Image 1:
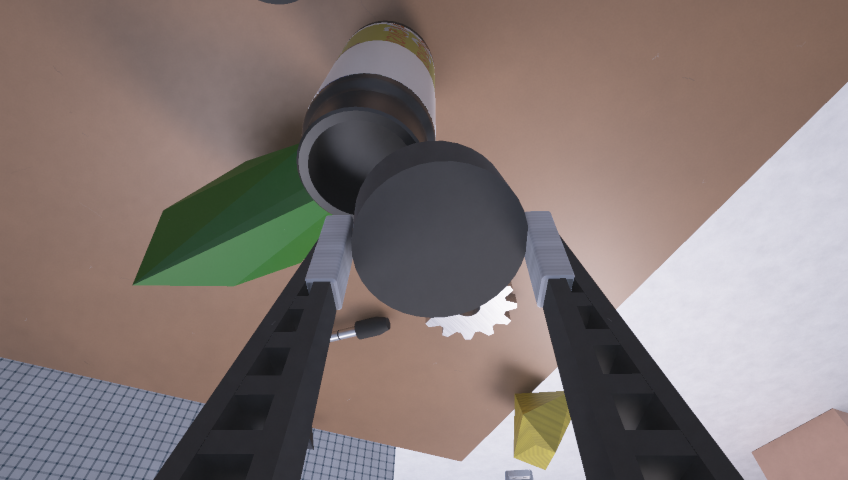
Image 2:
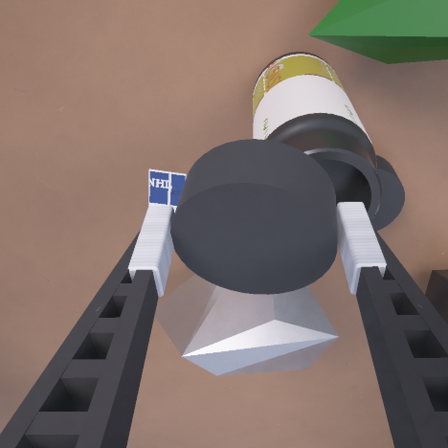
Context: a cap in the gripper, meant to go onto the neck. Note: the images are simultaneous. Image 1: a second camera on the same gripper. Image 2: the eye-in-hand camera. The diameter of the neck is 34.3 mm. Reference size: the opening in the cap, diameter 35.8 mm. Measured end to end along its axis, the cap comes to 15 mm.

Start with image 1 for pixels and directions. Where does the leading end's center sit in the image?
x=433, y=217
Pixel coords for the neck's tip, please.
x=362, y=172
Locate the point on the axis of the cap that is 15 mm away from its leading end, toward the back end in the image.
x=440, y=246
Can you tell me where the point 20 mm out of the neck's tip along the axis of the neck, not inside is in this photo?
x=350, y=215
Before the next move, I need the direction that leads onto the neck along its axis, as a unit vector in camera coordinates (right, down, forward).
[0.02, -0.62, 0.79]
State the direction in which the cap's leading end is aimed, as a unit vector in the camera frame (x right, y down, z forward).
[-0.09, -0.48, 0.87]
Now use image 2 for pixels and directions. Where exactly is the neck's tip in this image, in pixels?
x=321, y=203
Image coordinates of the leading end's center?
x=258, y=201
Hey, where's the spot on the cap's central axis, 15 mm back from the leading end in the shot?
x=252, y=245
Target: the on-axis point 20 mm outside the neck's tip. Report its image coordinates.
x=332, y=247
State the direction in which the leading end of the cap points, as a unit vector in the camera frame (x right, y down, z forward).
[0.13, -0.73, 0.67]
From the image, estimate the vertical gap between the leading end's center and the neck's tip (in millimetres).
10 mm
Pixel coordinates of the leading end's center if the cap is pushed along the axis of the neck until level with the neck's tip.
x=257, y=181
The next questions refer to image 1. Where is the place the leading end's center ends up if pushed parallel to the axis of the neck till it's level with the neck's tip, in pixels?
x=432, y=195
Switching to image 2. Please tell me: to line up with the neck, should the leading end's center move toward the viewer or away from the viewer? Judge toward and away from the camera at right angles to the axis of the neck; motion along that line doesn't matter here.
Away
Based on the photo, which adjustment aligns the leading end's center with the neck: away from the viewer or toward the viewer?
Away
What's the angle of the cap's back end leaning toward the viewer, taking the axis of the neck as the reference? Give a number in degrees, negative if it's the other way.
-8
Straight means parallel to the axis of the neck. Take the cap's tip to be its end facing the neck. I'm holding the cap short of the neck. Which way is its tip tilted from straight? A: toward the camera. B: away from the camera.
A
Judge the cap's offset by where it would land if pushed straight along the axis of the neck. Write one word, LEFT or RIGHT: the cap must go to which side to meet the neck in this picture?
RIGHT
